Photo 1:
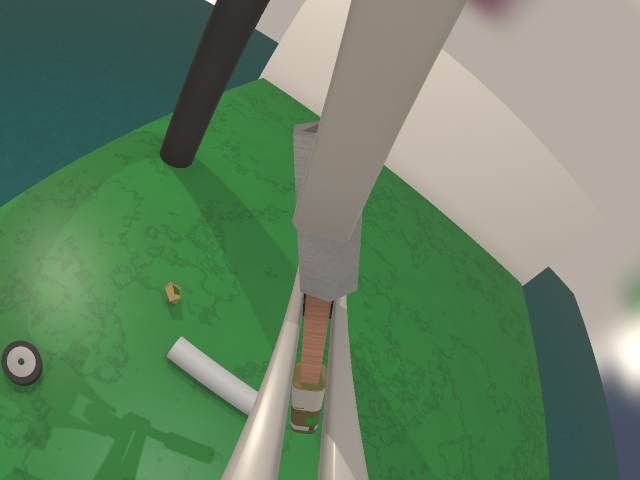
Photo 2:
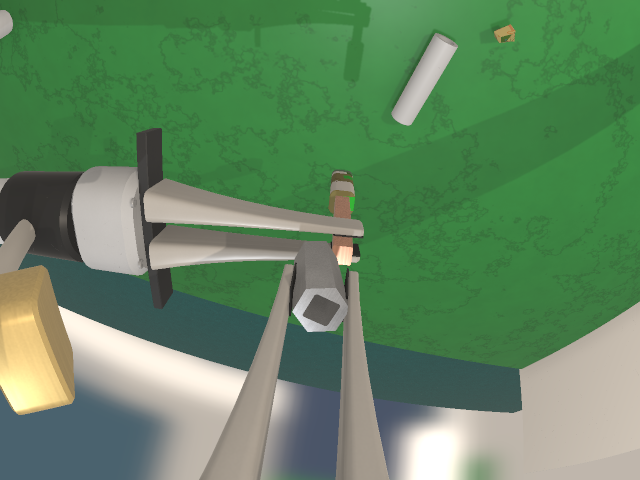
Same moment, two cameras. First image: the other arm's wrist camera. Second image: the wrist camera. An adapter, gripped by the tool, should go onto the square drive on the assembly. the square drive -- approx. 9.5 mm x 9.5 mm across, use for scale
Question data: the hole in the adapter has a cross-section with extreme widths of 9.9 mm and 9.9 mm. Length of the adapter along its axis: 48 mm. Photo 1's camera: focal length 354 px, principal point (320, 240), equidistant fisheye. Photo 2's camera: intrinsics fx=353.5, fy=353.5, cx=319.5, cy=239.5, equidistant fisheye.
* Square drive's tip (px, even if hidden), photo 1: (323, 258)
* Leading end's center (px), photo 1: (327, 281)
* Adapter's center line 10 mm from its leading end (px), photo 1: (328, 255)
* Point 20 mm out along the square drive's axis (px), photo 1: (328, 209)
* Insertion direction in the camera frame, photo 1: [-0.08, 0.78, 0.62]
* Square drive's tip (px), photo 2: (341, 255)
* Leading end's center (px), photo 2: (315, 258)
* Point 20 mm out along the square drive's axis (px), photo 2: (341, 276)
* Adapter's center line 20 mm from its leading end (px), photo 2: (317, 276)
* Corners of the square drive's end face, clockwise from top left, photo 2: (332, 245), (353, 247), (350, 265), (330, 263)
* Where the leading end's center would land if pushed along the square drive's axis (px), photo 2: (315, 257)
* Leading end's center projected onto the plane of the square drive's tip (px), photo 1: (327, 284)
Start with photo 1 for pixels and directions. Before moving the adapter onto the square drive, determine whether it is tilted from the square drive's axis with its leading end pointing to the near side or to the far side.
Near side
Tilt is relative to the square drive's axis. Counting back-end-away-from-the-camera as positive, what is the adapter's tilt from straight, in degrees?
5.6 degrees
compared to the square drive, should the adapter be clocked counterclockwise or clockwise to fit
counterclockwise
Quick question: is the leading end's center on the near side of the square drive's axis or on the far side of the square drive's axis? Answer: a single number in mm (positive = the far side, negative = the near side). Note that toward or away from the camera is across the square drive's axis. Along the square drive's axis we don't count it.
-12.0
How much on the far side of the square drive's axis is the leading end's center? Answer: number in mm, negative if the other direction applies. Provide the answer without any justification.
-12.0
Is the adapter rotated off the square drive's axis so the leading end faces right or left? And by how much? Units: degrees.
5.4° right
